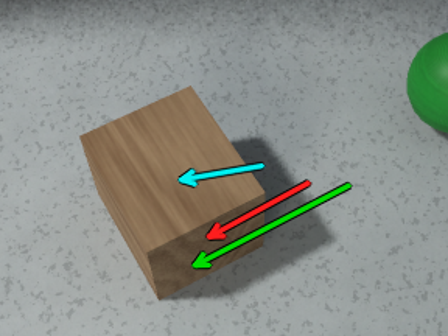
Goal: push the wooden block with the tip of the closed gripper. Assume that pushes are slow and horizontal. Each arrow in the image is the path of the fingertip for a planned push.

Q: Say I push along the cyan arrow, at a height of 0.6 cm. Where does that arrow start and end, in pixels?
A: From (262, 165) to (181, 179)

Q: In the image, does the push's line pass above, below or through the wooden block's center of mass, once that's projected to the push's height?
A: Above it

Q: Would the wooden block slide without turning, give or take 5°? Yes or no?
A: No
